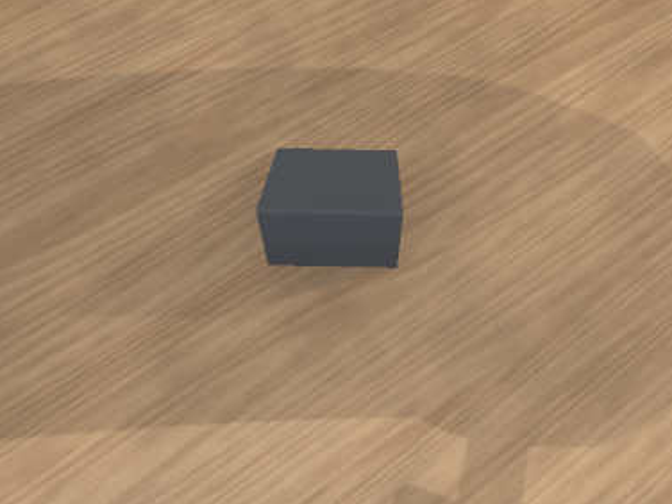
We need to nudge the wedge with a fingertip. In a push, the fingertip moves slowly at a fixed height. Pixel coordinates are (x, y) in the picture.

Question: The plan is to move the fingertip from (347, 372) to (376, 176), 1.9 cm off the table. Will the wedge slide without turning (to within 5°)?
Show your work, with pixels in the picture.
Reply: In the picture, it goes mostly up.
The center of mass is at (333, 206). Projected to the push's height, it's at (333, 200).
The push's line passes right of the center of mass.
Pushing up, right of the center of mass, turns it counterclockwise.
Answer: No
